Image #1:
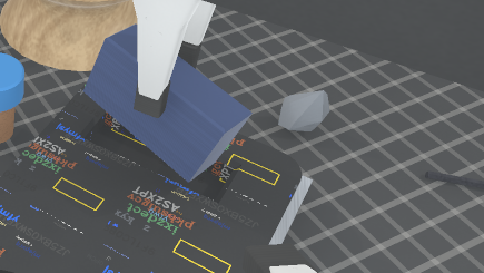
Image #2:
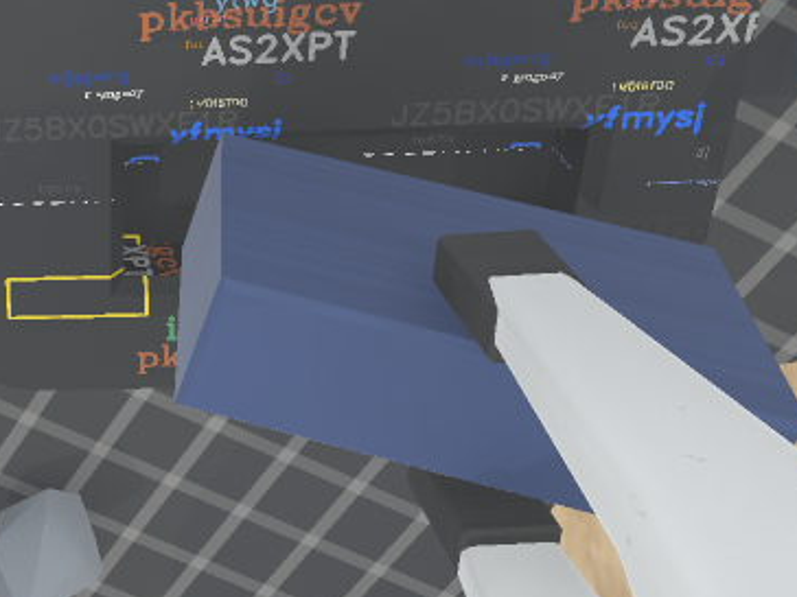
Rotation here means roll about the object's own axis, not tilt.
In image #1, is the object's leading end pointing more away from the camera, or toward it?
away
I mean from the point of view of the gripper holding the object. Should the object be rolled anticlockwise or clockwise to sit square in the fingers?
anticlockwise
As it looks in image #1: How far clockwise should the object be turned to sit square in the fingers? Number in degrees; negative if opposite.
-14
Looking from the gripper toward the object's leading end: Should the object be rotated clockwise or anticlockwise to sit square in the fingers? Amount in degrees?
anticlockwise, 14 degrees
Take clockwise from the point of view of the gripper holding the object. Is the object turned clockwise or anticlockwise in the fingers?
clockwise
